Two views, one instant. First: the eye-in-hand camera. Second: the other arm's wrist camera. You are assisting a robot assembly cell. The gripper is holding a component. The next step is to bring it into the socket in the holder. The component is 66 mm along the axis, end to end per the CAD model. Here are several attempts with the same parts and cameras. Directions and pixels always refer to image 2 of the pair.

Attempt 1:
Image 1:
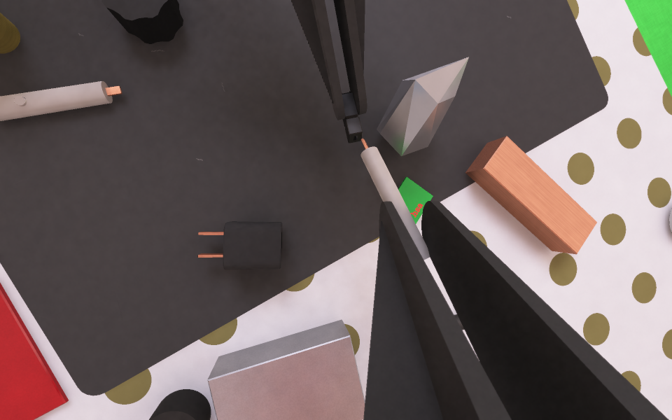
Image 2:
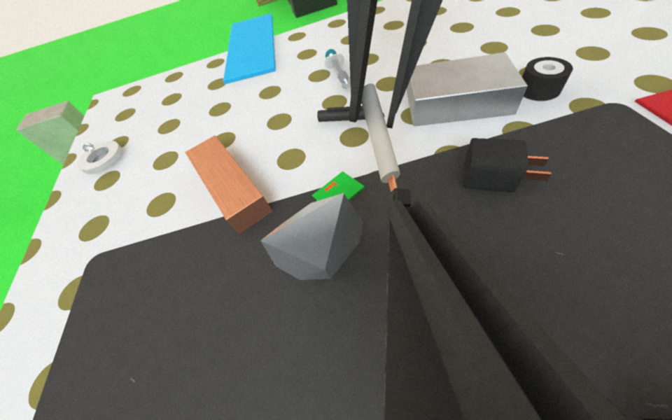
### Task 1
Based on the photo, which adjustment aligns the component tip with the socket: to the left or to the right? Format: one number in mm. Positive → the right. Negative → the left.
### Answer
3.5

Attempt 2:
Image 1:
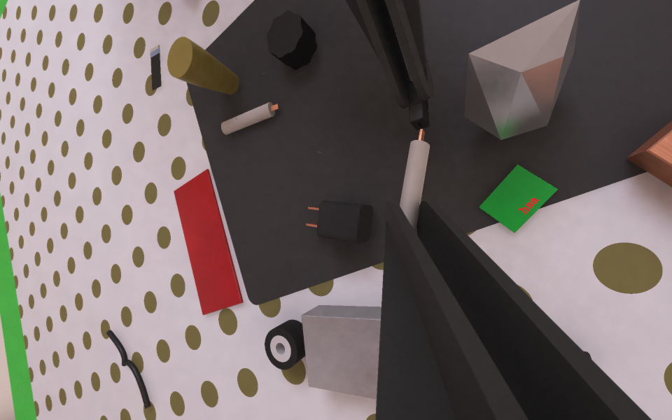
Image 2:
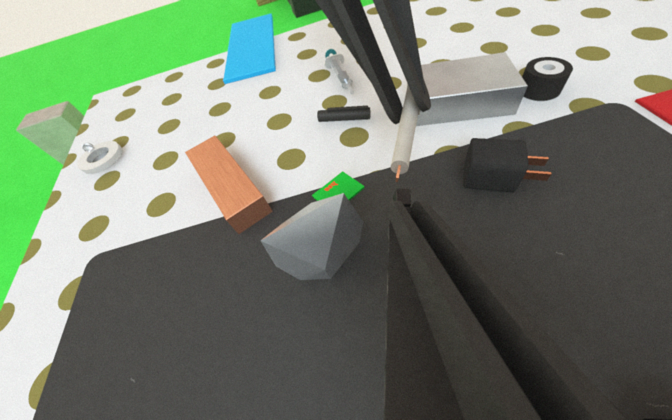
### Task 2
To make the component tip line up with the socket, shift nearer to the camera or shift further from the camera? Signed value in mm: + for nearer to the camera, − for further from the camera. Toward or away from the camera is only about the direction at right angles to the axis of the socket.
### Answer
-3.6
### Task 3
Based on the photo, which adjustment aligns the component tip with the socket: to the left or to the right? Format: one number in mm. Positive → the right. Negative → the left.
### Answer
1.8

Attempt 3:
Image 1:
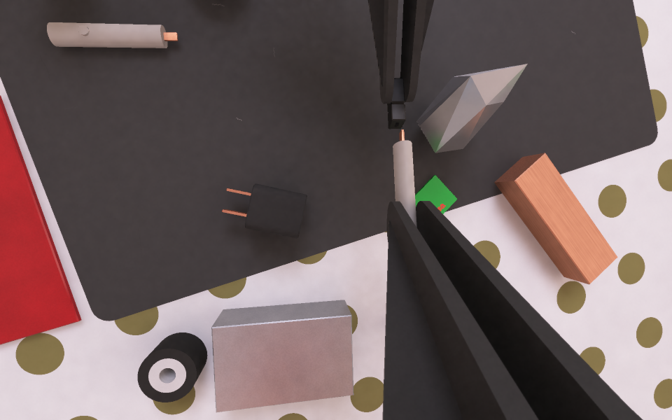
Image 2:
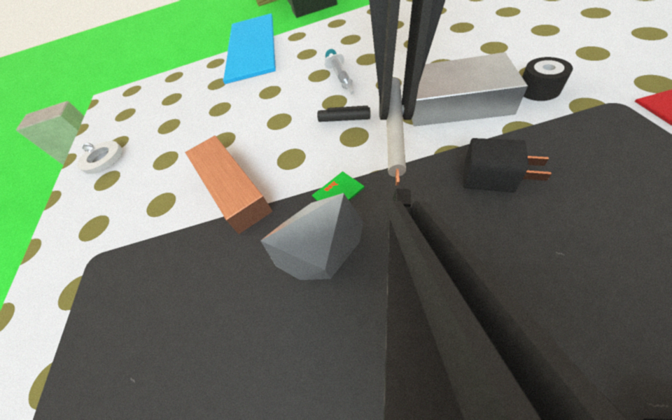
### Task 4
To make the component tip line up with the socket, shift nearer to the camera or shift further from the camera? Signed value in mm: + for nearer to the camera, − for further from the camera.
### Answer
-1.8
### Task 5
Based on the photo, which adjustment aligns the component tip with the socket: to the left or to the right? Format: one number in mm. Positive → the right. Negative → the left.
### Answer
1.5

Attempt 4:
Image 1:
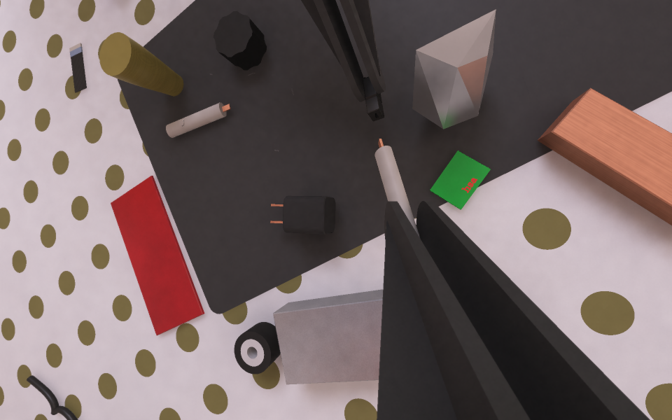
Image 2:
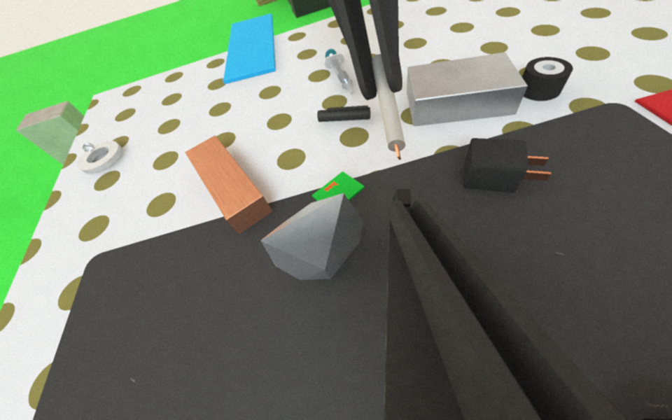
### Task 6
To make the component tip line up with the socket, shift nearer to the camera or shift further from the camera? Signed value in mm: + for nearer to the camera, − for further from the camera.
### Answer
-4.0
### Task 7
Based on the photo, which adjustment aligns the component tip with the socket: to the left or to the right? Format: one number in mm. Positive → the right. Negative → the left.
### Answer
0.1

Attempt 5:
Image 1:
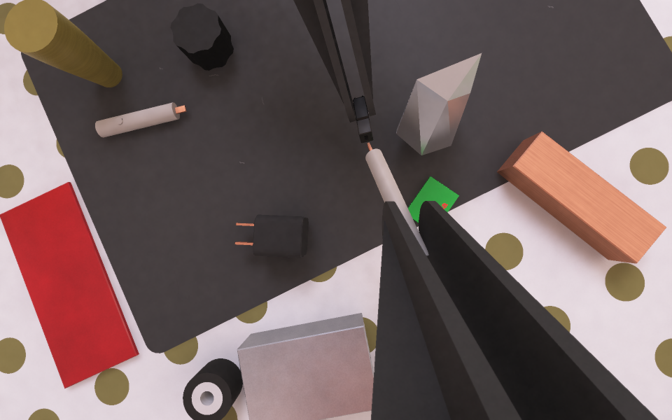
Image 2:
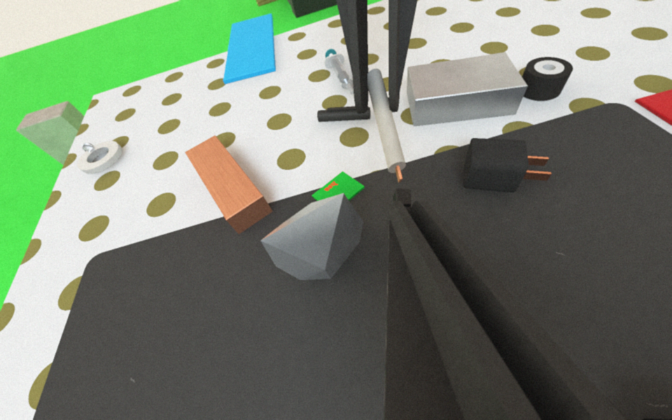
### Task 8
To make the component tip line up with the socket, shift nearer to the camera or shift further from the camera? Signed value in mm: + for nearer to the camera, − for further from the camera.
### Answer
-2.4
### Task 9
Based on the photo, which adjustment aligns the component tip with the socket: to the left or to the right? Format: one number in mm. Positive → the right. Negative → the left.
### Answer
0.1

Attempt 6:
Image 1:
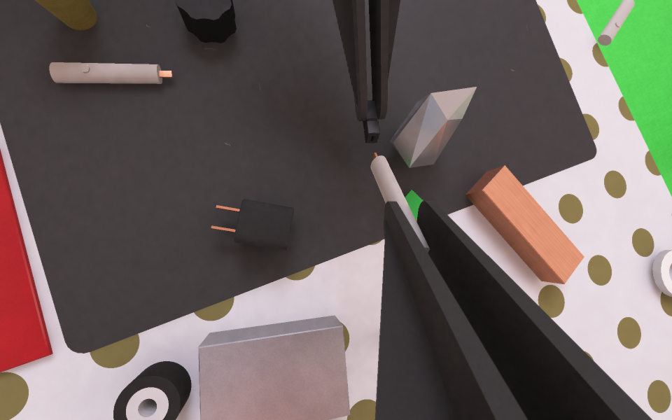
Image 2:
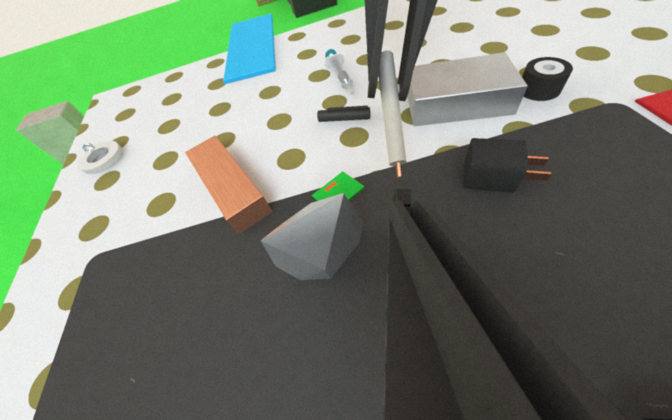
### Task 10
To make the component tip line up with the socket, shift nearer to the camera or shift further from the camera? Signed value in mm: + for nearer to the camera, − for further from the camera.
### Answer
1.8
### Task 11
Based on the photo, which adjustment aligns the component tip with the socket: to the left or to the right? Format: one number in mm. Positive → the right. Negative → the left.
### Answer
0.5
